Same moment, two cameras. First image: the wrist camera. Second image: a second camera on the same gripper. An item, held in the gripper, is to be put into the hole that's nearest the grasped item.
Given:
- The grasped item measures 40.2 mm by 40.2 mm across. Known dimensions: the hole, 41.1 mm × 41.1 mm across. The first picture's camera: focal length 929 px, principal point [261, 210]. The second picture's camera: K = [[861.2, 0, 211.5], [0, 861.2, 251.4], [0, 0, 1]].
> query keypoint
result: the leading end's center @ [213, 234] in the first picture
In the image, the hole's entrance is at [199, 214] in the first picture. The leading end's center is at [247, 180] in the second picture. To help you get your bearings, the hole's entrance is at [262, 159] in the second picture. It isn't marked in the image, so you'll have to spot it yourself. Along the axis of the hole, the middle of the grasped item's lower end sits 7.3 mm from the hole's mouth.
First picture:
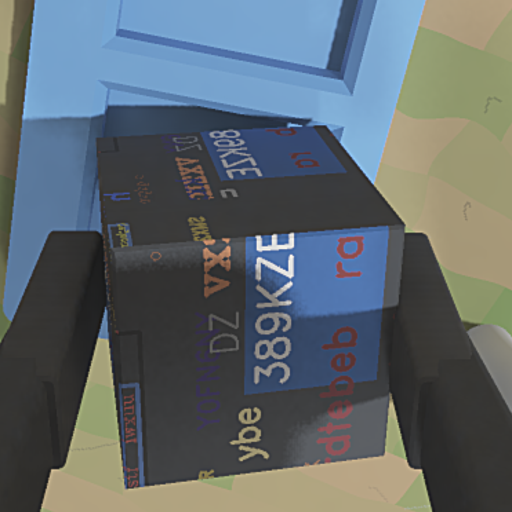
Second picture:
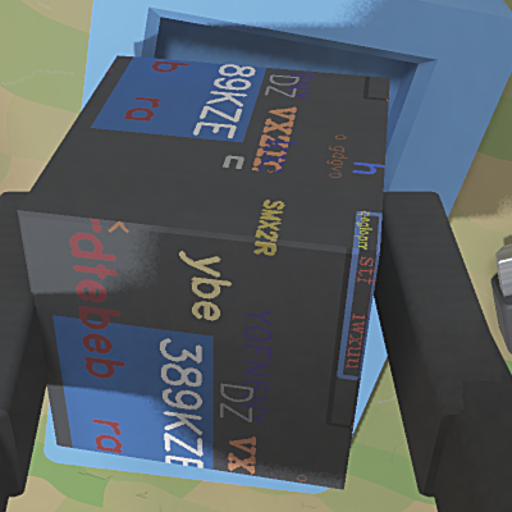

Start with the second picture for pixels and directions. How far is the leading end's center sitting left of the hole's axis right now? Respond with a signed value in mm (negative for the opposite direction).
2.8
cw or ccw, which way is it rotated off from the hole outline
ccw
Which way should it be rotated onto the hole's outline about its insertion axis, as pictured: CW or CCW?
CW
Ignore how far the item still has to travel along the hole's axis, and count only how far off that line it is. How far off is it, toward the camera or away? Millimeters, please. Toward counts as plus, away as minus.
+0.7 mm
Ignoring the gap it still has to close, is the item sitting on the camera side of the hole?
Yes
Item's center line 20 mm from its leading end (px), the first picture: [233, 287]
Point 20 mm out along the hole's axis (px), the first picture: [195, 265]
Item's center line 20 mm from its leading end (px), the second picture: [225, 256]
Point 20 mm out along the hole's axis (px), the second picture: [269, 229]
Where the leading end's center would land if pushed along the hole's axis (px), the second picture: [246, 157]
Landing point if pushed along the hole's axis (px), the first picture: [214, 216]
